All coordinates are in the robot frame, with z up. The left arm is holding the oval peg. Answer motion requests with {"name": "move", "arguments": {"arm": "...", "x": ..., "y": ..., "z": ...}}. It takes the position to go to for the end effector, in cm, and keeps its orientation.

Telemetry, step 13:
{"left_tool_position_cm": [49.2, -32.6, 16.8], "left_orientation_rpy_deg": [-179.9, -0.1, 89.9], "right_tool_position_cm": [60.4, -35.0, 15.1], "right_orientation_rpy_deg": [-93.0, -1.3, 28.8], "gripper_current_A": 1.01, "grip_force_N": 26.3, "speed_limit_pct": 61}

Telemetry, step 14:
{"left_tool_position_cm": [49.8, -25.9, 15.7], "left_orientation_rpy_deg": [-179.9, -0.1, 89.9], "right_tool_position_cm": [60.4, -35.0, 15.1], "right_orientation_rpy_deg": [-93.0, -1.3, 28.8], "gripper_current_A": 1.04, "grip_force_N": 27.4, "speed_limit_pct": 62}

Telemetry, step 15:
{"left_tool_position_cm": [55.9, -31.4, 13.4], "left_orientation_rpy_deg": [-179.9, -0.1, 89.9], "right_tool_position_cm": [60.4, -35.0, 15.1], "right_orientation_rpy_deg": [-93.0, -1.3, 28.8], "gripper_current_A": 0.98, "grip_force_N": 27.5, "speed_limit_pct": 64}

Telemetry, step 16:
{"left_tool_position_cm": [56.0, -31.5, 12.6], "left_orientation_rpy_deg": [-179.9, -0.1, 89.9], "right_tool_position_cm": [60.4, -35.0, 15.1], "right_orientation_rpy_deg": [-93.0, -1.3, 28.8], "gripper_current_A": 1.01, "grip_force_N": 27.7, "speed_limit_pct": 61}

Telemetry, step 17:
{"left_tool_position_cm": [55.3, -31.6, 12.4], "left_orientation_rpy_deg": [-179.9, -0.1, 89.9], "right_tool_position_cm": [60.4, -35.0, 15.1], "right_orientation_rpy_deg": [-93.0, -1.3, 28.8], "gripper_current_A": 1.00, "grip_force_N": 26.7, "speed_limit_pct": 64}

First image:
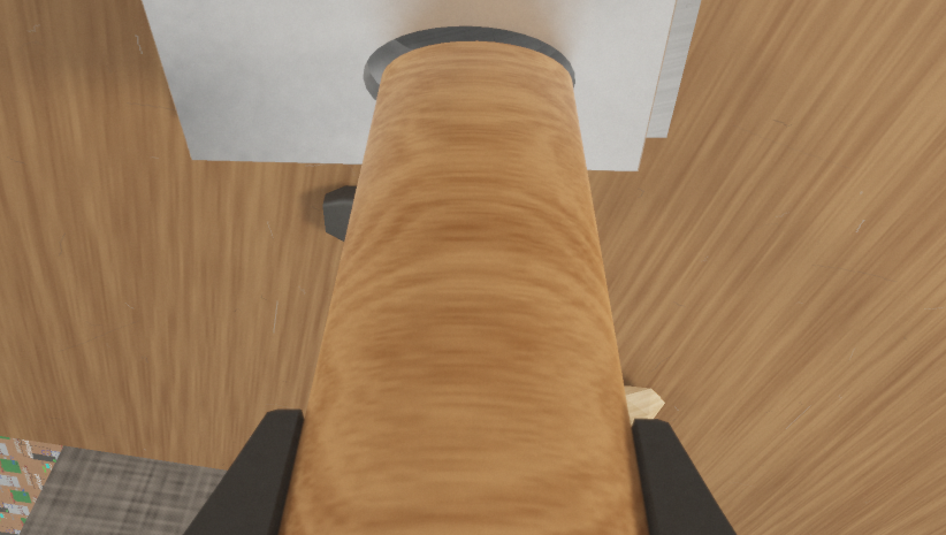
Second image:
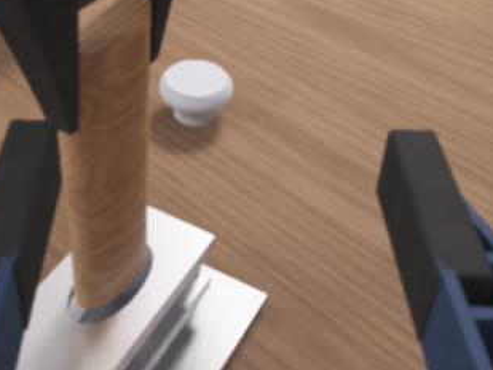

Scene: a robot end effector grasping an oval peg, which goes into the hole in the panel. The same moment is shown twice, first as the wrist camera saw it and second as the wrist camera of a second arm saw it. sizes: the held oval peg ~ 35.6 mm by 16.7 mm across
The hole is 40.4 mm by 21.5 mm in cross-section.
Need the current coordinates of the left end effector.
[55.3, -31.6, 12.4]
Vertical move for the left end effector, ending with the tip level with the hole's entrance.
{"name": "move", "arguments": {"arm": "left", "x": 55.3, "y": -31.6, "z": 12.1}}
